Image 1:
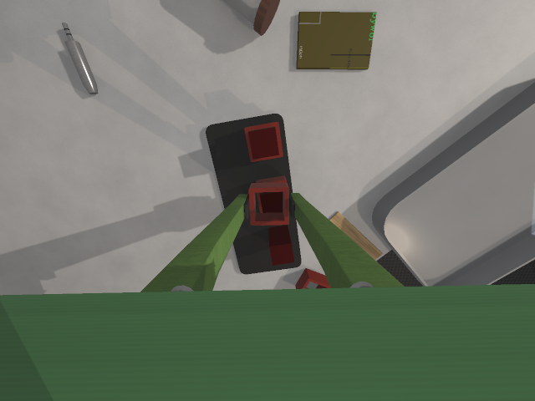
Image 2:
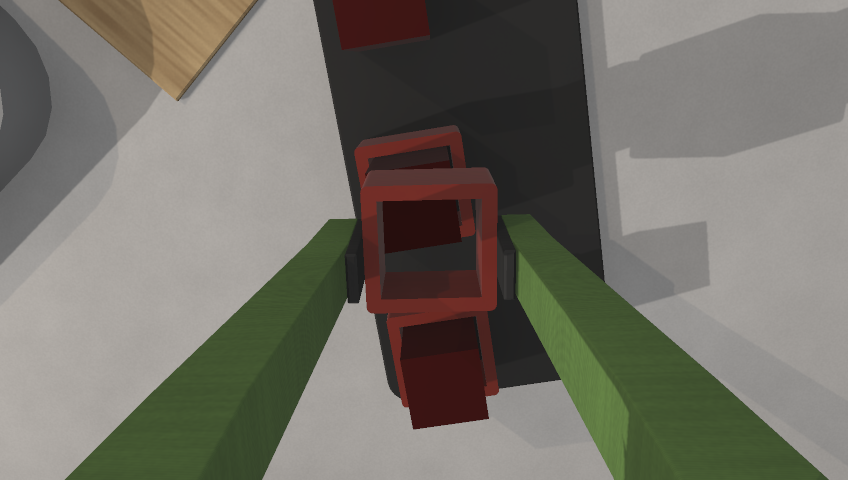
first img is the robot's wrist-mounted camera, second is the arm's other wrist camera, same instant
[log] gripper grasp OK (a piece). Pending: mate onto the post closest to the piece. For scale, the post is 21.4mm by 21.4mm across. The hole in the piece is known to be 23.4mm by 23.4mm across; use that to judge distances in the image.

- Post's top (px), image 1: (273, 204)
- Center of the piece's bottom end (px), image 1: (269, 199)
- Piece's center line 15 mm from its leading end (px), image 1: (269, 205)
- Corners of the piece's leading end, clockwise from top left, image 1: (250, 182), (287, 182), (286, 215), (252, 216)
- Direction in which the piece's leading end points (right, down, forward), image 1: [0.00, -0.29, 0.96]
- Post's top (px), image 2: (414, 208)
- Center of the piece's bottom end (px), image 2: (429, 227)
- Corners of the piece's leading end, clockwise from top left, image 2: (366, 170), (489, 167), (489, 282), (372, 284)
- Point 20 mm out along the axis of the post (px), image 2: (412, 227)
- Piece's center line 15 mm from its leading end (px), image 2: (430, 245)
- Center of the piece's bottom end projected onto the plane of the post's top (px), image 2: (429, 226)
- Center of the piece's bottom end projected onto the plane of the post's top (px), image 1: (269, 199)
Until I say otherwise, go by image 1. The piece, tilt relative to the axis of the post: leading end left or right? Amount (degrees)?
0 deg
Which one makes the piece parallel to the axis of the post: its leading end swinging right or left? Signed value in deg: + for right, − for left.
0
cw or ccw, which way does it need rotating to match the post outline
ccw
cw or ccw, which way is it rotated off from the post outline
cw
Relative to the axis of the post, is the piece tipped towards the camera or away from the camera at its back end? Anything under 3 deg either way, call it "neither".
neither
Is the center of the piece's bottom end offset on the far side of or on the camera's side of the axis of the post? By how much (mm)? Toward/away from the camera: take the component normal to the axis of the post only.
Camera's side, 5 mm
